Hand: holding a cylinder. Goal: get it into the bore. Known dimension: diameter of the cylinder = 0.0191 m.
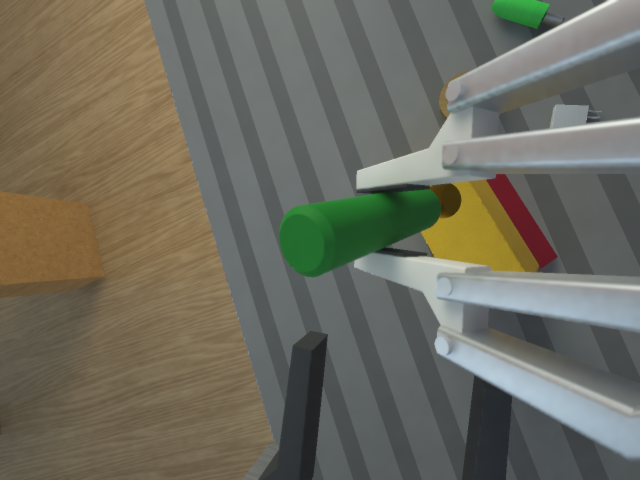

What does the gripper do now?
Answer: Move the cylinder 0.18 cm up in the image and 0.06 cm away from the camera. Then push it straight in.

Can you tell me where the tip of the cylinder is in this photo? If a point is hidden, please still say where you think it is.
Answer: (420, 208)

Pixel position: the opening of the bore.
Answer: (442, 200)

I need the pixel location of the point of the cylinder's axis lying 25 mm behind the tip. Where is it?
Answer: (396, 215)

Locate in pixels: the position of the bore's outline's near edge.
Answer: (461, 196)

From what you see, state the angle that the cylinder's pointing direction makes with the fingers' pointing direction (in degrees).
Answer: 64°

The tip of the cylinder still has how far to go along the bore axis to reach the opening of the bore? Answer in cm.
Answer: 3.37 cm

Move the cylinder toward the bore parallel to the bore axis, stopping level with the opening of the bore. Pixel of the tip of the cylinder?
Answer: (443, 203)
